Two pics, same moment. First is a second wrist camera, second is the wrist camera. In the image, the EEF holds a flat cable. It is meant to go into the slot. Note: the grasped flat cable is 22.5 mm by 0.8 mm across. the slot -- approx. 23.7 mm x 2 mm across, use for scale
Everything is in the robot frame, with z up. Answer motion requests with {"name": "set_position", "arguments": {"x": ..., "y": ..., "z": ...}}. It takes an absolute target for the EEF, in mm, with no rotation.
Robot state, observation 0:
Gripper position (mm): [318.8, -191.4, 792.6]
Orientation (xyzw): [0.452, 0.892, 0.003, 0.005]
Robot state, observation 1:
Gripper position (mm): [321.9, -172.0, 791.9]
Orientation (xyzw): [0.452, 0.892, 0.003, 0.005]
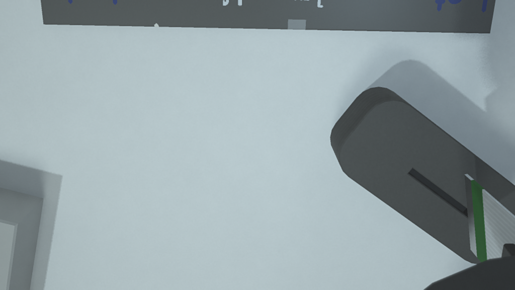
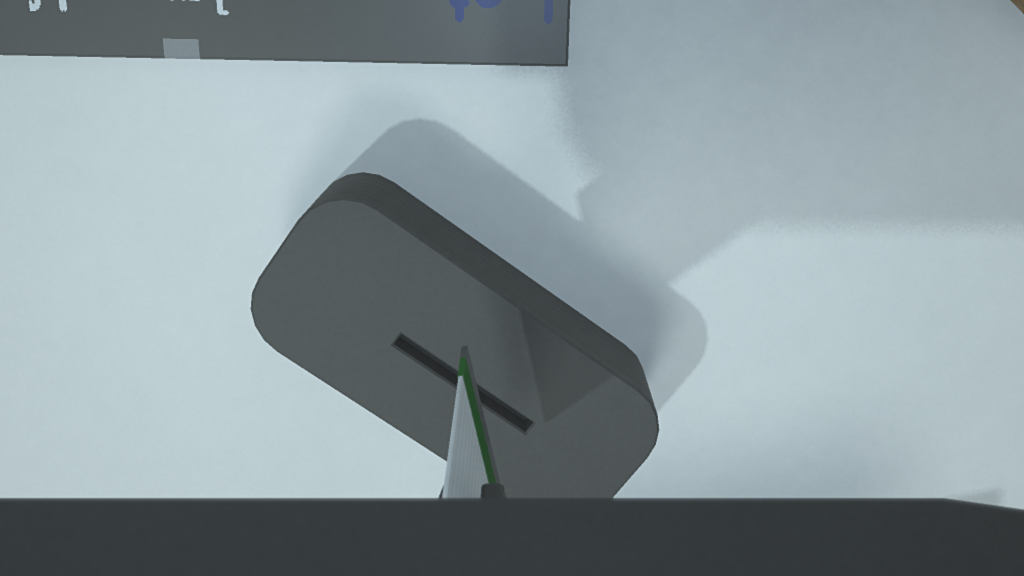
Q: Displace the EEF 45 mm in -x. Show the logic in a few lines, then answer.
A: Now at [321.9, -172.0, 791.9]
Move by [-45.0, 0.0, 0.0]
x: 321.9 - 45.0 = 276.9
y: -172.0 + 0.0 = -172.0
z: 791.9 + 0.0 = 791.9
=> {"name": "set_position", "arguments": {"x": 276.9, "y": -172.0, "z": 791.9}}
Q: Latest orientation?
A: [0.452, 0.892, 0.003, 0.005]
